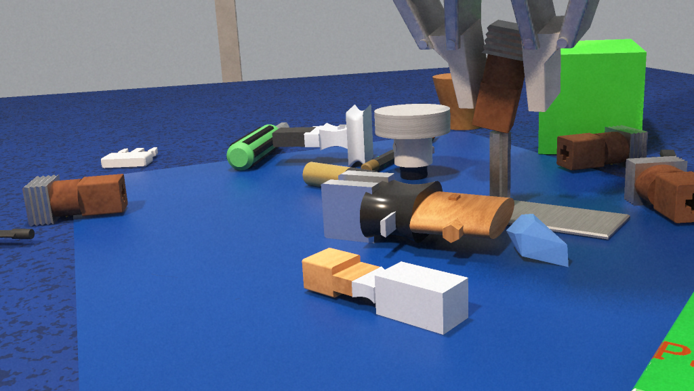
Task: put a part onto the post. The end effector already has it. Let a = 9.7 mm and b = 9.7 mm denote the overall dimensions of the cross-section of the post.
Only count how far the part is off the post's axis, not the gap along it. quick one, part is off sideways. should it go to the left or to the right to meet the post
to the right
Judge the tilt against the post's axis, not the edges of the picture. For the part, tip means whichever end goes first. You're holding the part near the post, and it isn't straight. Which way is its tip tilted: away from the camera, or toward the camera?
away
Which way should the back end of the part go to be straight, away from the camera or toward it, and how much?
Away from the camera, 5 degrees.
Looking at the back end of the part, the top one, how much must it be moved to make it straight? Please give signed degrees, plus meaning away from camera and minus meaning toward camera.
+5°
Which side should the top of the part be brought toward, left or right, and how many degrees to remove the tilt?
Left, 12°
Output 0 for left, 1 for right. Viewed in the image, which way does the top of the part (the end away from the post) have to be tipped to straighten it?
0
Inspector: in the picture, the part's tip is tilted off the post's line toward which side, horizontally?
Left
